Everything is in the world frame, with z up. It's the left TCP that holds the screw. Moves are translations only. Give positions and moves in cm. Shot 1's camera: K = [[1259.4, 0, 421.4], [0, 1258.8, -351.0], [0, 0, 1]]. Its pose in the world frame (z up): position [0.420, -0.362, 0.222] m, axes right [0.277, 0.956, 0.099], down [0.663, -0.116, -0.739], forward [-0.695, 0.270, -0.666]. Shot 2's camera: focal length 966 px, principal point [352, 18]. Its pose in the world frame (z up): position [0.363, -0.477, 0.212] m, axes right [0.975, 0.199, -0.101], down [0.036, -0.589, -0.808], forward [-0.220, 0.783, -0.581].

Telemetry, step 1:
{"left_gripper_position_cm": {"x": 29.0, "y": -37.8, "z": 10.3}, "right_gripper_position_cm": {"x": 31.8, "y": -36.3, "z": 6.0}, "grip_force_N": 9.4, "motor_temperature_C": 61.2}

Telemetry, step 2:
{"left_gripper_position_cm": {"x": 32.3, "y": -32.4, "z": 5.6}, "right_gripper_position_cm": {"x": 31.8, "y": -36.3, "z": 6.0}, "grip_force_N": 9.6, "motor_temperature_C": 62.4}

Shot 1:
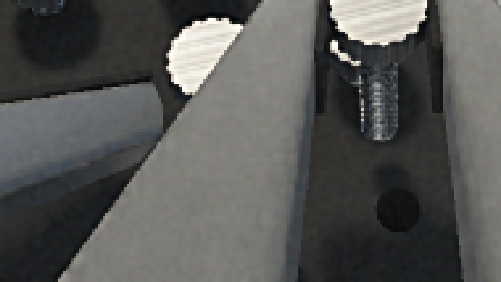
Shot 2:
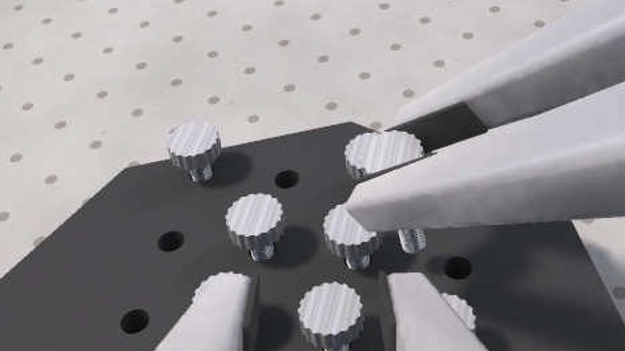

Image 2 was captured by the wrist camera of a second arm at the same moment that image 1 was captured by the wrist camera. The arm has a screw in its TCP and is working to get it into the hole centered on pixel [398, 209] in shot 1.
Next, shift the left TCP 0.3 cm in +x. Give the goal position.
{"x": 32.6, "y": -32.4, "z": 5.6}
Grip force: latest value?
9.6 N
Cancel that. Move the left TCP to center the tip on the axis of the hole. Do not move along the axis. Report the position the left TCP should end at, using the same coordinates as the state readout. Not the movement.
{"x": 33.3, "y": -32.3, "z": 5.6}
